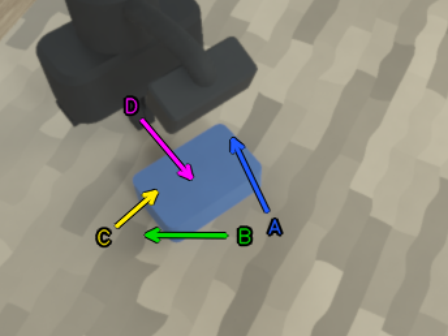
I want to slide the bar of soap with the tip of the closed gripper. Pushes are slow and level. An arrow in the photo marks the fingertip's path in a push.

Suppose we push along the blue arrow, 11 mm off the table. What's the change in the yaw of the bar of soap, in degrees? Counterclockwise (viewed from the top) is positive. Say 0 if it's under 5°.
44
